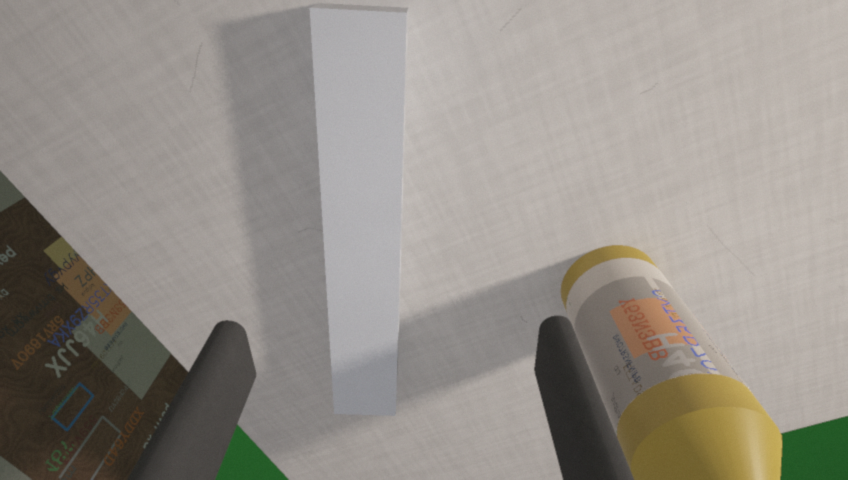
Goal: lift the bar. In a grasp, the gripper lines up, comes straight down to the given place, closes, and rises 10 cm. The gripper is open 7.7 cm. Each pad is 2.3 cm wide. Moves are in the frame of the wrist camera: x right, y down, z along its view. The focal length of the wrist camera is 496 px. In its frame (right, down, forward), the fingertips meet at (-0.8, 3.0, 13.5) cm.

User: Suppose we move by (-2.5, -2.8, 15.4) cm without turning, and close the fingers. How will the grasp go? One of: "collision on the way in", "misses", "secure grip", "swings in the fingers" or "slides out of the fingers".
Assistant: secure grip

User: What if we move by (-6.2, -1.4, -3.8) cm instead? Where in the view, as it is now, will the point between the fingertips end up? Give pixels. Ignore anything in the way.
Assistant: (62, 321)
